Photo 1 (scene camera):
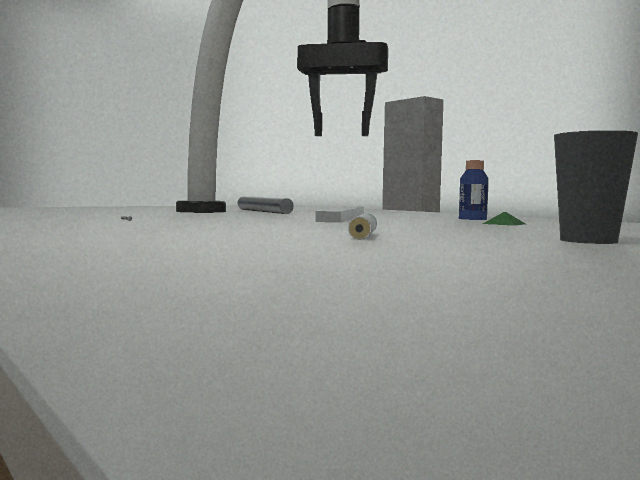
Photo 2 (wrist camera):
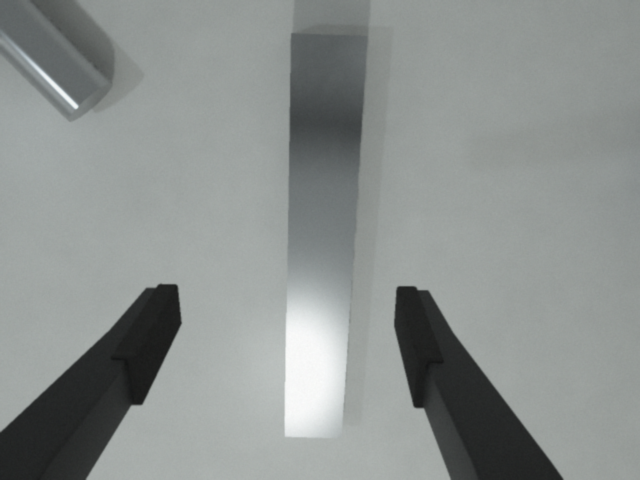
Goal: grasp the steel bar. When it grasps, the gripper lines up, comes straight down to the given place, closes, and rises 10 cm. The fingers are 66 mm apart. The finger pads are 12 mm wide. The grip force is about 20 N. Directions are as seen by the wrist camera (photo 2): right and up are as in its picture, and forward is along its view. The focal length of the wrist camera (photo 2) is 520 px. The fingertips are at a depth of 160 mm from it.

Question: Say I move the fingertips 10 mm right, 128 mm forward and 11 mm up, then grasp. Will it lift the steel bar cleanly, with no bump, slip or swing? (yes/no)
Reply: yes
